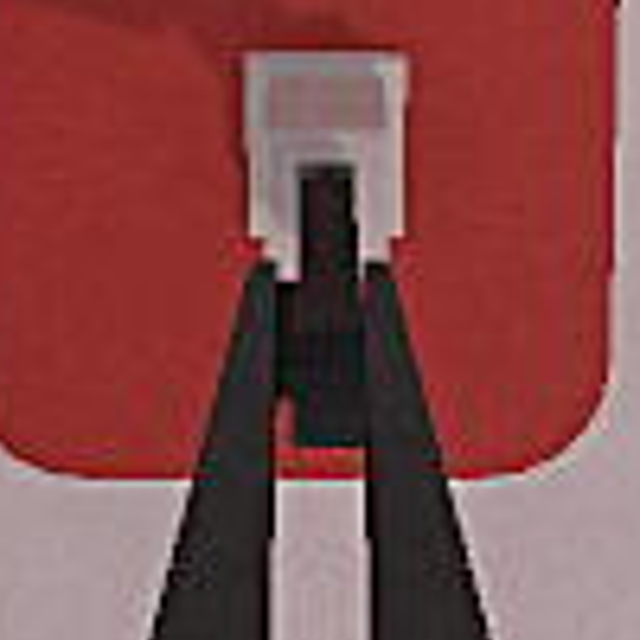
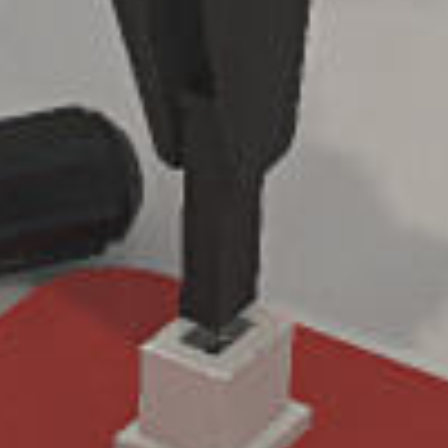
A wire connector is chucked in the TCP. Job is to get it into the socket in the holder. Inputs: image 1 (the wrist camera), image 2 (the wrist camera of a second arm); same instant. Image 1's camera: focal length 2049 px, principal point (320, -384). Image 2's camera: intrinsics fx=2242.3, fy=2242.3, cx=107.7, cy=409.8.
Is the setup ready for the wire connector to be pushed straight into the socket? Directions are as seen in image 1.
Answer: Yes. It's lined up and straight, so push it straight in.
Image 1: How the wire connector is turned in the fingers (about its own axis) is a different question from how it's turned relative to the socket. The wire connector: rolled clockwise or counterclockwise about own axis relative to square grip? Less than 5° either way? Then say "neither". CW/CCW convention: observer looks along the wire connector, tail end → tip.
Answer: neither
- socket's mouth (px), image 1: (326, 206)
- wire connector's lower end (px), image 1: (326, 219)
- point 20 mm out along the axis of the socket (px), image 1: (327, 315)
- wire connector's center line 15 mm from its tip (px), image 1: (327, 301)
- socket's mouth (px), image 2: (217, 332)
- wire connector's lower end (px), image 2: (218, 310)
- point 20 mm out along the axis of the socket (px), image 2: (223, 173)
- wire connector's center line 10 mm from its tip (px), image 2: (221, 232)
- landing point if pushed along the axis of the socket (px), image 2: (217, 331)
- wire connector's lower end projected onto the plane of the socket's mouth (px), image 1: (326, 206)
